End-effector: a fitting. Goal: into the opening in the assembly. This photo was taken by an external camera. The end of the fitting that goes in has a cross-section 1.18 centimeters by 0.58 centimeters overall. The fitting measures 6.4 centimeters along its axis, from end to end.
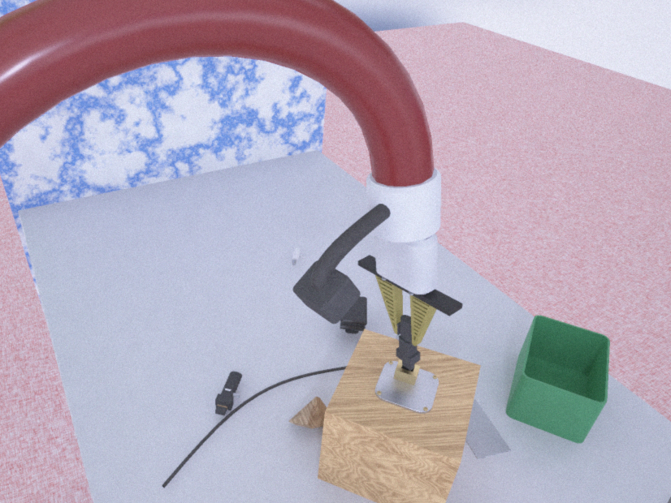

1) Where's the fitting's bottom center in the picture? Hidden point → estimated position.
(408, 366)
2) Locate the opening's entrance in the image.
(407, 368)
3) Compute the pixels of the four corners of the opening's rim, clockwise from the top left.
(402, 364), (414, 367), (413, 372), (401, 368)
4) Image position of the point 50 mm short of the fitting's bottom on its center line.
(407, 330)
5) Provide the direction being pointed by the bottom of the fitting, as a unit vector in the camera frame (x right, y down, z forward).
[0.13, 0.80, 0.58]
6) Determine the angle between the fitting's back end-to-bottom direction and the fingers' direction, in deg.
4°
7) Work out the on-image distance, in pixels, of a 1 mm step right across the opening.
1.0
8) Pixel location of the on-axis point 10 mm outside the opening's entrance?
(409, 361)
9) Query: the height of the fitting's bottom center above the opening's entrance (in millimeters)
1.1 mm
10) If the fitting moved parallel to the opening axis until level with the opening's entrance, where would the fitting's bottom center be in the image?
(408, 367)
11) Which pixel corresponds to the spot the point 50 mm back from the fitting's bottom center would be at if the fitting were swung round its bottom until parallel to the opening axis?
(416, 330)
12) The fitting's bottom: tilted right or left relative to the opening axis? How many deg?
Right, 9°
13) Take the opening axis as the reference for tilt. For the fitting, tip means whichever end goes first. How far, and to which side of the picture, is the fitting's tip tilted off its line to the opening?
9° to the right
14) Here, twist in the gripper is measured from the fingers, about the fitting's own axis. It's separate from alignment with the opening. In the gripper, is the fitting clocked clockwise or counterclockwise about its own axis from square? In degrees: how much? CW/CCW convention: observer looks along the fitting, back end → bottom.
Can't tell exactly from this view: probably between 24° clockwise and 5° counterclockwise. A closer look or another angle would help.
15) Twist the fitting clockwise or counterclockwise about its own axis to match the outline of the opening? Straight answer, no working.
Counterclockwise
